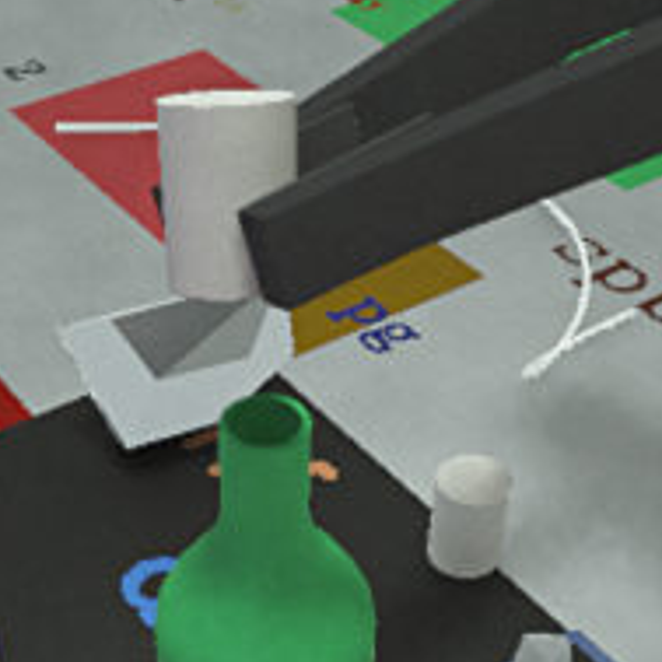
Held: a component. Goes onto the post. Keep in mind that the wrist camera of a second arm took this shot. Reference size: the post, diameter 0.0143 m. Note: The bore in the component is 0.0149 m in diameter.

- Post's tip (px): [264, 421]
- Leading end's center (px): [233, 285]
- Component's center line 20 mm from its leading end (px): [227, 134]
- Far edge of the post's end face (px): [263, 392]
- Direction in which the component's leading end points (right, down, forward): [0.04, 0.90, 0.44]
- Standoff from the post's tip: 2.48 cm
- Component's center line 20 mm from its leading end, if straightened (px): [230, 152]
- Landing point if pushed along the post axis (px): [236, 424]

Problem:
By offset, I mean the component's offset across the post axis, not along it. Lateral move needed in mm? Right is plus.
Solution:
4.3 mm

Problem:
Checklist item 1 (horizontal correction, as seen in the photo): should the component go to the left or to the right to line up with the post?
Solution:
Right

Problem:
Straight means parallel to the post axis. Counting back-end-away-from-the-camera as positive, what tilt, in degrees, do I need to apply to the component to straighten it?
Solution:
-21 degrees

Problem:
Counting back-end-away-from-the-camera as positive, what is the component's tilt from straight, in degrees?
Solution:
21 degrees
